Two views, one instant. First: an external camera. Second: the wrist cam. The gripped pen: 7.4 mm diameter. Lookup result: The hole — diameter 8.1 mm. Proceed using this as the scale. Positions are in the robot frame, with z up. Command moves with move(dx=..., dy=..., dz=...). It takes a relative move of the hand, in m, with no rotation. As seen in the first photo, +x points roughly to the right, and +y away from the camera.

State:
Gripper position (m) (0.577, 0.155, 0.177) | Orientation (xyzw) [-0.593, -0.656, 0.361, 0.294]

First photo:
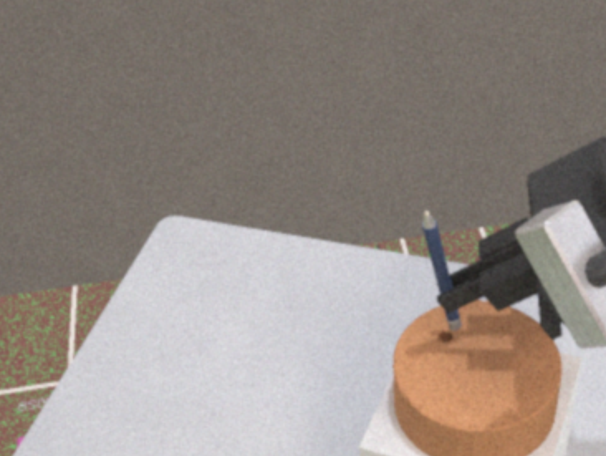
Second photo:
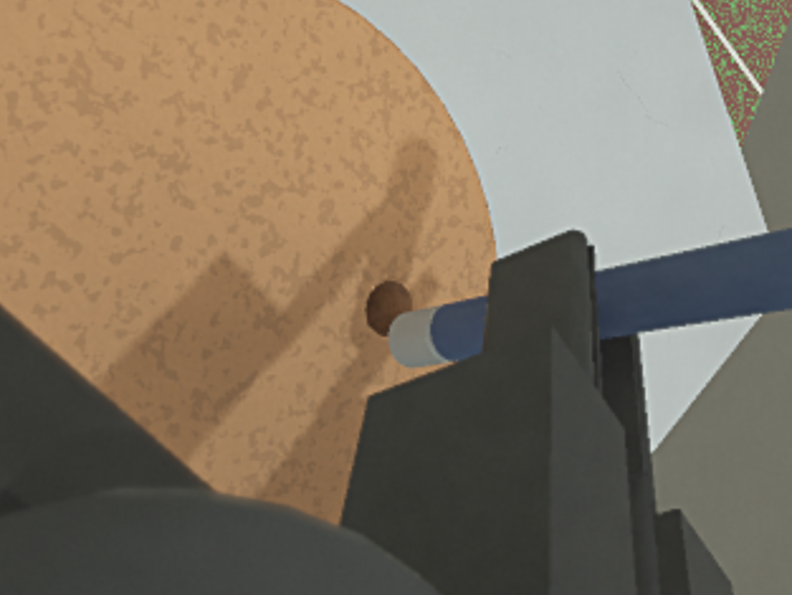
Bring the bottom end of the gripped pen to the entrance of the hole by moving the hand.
move(dx=-0.005, dy=0.000, dz=-0.009)
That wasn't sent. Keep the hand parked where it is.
move(dx=0.000, dy=0.000, dz=0.000)
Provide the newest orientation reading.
[-0.593, -0.656, 0.361, 0.294]
